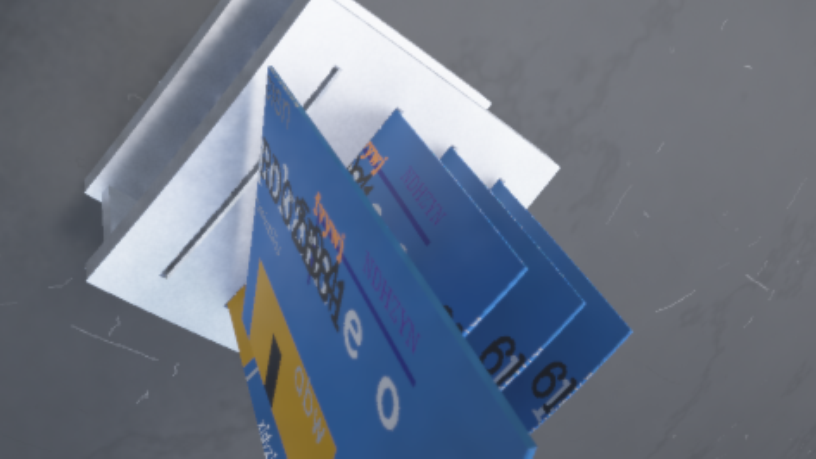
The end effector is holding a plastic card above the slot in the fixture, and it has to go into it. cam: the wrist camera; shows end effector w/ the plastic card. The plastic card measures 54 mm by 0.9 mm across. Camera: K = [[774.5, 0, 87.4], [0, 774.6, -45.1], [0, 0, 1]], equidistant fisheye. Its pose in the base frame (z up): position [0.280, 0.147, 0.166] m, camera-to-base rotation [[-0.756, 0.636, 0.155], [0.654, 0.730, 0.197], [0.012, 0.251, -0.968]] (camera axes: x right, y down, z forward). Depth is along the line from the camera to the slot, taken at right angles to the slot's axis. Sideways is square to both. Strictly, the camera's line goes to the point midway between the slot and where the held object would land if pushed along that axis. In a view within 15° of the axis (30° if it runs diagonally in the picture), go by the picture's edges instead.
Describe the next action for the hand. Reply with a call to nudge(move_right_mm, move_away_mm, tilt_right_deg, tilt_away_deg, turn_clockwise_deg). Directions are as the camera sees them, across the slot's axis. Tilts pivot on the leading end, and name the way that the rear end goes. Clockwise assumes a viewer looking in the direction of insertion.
nudge(0.0, 0.0, -2, 1, 34)

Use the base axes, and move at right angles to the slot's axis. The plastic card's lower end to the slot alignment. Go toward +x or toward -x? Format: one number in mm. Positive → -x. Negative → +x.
0.0

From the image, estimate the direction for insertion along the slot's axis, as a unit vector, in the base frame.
[0.00, 0.00, -1.00]

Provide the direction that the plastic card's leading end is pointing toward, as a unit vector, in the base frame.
[0.04, 0.01, -1.00]
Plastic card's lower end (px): (257, 203)
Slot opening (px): (248, 179)
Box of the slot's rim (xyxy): [165, 72, 335, 273]
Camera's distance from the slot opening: 15.1 cm
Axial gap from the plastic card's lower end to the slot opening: 8.5 mm
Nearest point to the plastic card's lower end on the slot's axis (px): (257, 203)
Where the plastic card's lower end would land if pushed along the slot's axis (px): (248, 180)
